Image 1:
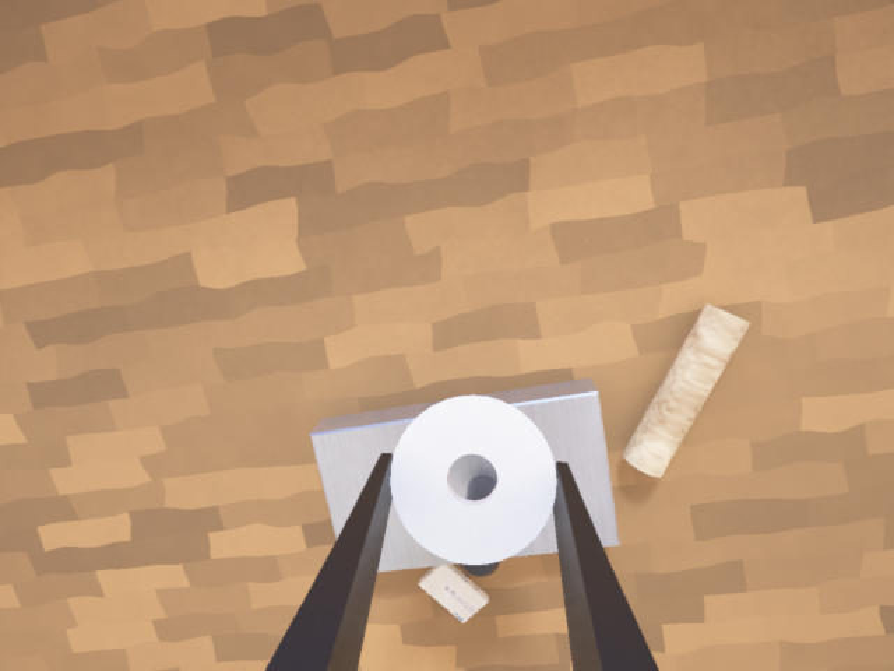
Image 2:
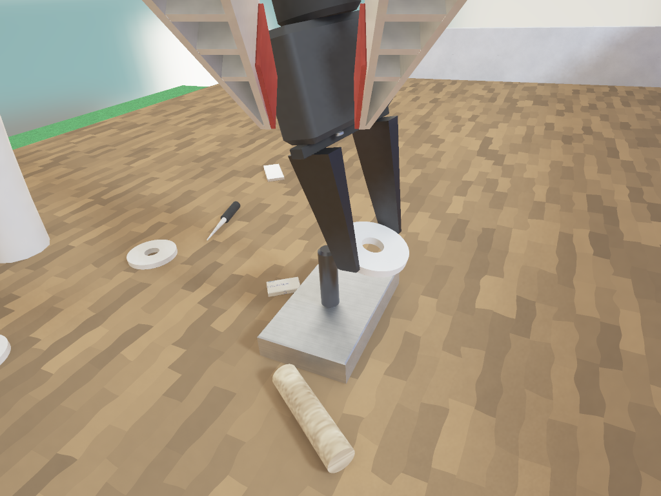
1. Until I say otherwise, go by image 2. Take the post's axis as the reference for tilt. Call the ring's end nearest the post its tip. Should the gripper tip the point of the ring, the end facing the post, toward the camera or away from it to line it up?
Toward the camera

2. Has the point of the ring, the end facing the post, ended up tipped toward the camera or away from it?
Away from it

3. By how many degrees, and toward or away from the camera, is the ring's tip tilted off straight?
9 degrees, away from the camera.

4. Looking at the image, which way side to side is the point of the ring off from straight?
Left

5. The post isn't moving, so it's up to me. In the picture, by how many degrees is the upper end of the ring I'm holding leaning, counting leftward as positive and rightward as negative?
-13°

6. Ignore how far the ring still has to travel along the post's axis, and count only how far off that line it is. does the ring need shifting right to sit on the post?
no

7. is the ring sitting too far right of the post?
yes

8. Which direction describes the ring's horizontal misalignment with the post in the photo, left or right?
Right

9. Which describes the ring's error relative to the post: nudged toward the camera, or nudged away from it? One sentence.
It's nudged toward the camera.

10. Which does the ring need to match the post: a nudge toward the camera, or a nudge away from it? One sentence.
It needs a nudge away from the camera.
